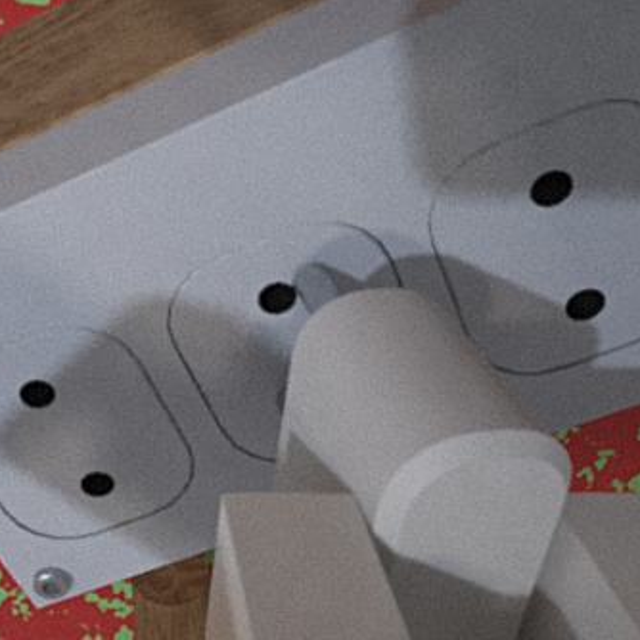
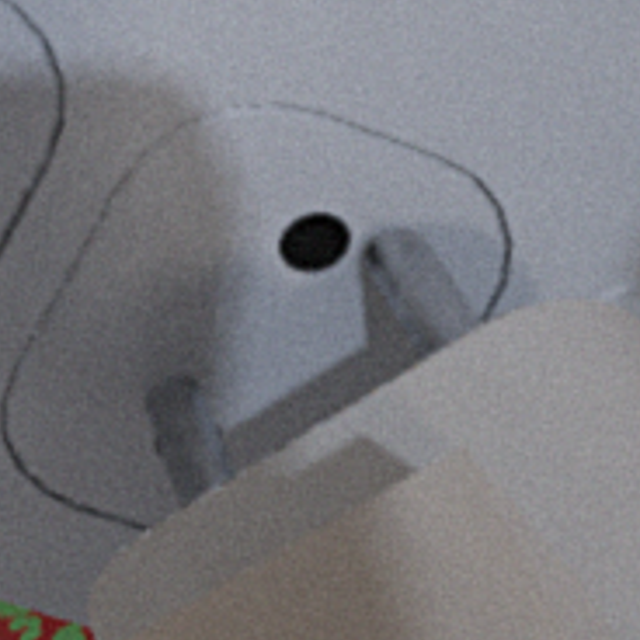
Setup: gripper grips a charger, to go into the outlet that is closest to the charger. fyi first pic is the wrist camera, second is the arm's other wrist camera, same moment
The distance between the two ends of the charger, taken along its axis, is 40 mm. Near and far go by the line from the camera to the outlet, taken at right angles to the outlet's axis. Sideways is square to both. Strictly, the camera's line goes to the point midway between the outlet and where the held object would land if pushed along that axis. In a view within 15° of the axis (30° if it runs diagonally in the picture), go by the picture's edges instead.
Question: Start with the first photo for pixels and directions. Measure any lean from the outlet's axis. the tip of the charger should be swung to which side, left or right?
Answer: right

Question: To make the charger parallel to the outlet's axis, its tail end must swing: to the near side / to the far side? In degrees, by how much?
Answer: 3° to the near side

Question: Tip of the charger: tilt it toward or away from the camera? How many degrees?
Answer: Away, 3°

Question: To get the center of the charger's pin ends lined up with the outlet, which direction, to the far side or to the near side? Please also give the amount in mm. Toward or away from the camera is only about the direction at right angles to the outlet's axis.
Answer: 3.3 mm to the far side

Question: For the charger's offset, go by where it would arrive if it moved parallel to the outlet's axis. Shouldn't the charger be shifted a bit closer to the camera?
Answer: No

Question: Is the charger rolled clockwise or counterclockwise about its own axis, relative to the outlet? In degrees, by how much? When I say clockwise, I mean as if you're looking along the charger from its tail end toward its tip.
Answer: 27° clockwise

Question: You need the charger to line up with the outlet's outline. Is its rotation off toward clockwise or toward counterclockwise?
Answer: It's off toward clockwise.
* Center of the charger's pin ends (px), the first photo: [298, 338]
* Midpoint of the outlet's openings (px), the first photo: [302, 351]
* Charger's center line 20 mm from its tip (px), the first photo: [361, 448]
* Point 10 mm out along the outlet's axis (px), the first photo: [322, 401]
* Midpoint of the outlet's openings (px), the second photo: [249, 345]
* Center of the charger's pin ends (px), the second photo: [279, 322]
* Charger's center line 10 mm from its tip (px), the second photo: [329, 421]
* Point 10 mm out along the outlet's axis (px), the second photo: [287, 434]
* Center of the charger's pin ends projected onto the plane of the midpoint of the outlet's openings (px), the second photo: [274, 311]
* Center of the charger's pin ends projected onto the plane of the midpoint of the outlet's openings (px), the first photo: [295, 332]
